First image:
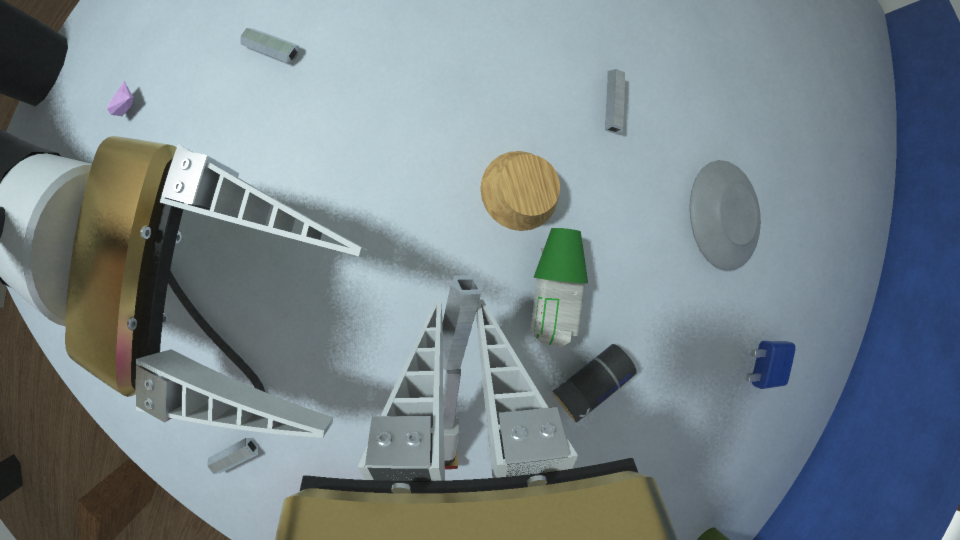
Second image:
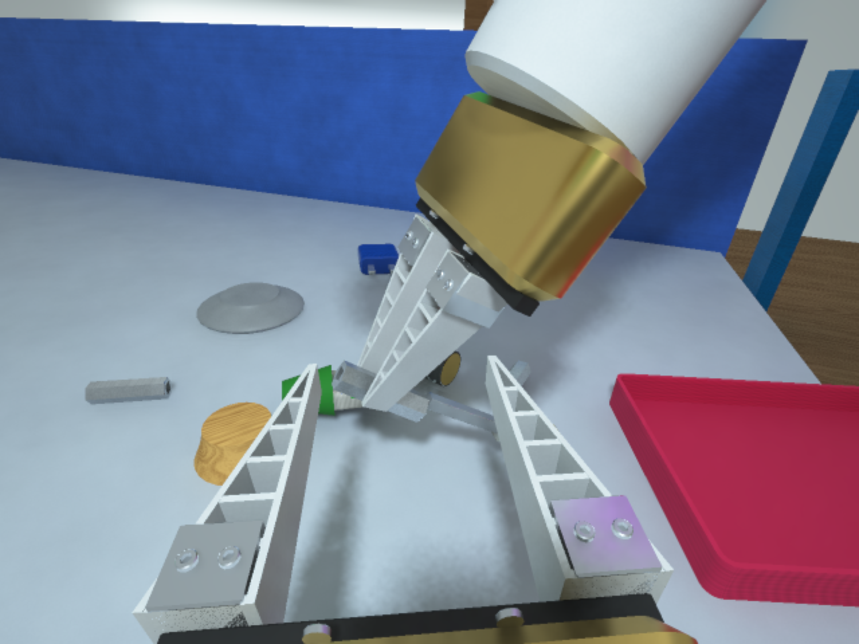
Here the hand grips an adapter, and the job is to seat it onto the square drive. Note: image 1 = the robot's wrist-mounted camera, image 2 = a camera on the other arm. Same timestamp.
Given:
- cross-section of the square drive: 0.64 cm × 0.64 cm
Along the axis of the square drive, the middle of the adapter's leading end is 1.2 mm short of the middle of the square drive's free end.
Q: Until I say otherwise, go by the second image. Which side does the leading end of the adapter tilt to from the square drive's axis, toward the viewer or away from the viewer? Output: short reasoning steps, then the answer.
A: If it were straight, the adapter would be seen about 59° from end-on
It's seen about 63° from end-on
Its rear end leans 63 - 59 = 4° away from the viewer, so its leading end points toward the viewer
Final answer: Toward
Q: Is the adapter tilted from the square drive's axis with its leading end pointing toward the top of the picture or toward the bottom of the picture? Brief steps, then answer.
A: Leading end at (421, 408)
30 mm back along its center line: (367, 386)
If it were straight, that would be at (367, 389)
The difference has a component of 3.1 px toward the top of the picture
At about 2.25 px/mm, that's 3.1 / 2.25 = 1.4 mm
Its rear end leans asin(1.4 / 30) = 3° that way, so its leading end points toward the bottom of the picture
Final answer: Down
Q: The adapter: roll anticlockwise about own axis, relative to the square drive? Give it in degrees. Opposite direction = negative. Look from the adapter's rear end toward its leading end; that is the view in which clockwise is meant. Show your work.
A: Across its leading end, its midline runs from (415, 419) to (427, 397)
Matched to the square drive, that would run from (414, 417) to (428, 398)
So it's rolled about 13° anticlockwise
Final answer: 13
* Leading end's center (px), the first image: (449, 360)
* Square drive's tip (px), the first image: (453, 368)
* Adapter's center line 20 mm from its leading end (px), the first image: (456, 329)
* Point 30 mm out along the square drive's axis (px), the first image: (459, 320)
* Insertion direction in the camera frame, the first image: [-0.13, 0.83, 0.54]
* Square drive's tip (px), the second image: (427, 400)
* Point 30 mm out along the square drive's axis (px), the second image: (373, 380)
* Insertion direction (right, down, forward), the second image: [0.80, 0.37, 0.47]
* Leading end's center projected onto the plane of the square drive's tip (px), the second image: (423, 409)
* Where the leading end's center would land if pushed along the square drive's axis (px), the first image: (448, 361)
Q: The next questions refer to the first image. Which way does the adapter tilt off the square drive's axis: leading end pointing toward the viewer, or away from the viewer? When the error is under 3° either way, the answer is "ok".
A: ok
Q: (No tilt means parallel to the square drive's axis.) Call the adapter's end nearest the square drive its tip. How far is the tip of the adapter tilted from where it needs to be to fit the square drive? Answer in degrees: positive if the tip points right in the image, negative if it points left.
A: -5°
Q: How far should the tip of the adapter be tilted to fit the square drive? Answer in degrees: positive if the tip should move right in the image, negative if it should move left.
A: +5°
